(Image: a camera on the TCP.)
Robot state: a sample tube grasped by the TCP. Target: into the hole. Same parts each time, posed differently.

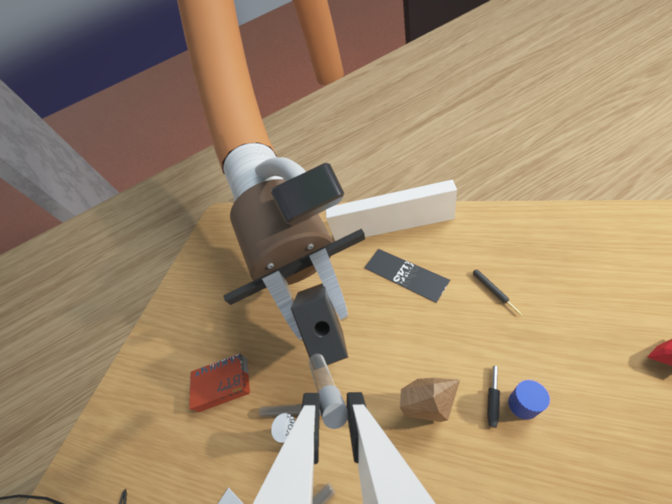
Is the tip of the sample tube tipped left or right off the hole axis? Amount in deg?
Left, 9.2°
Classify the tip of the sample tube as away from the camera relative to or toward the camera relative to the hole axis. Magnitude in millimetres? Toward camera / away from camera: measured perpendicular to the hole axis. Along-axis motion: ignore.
Away, 11.6 mm
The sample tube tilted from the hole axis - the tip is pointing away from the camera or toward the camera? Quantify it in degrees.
Toward, 0.6°
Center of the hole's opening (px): (321, 328)

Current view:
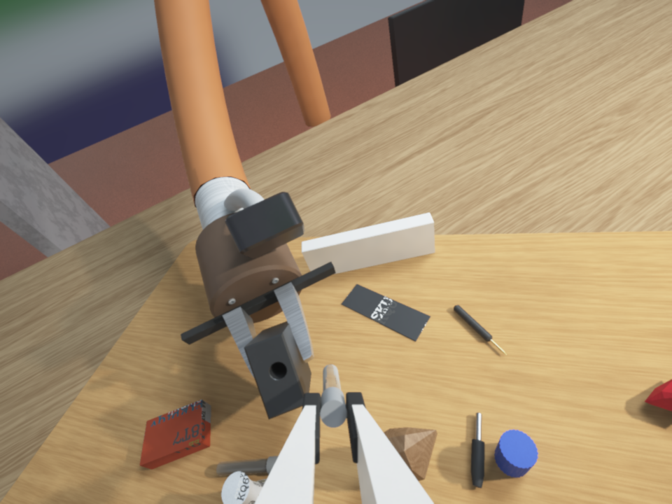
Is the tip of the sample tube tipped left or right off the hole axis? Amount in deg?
0.0°
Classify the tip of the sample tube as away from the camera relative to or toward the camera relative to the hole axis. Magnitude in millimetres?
Toward, 5.8 mm
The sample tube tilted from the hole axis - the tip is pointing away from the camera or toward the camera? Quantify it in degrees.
0.0°
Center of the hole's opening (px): (278, 370)
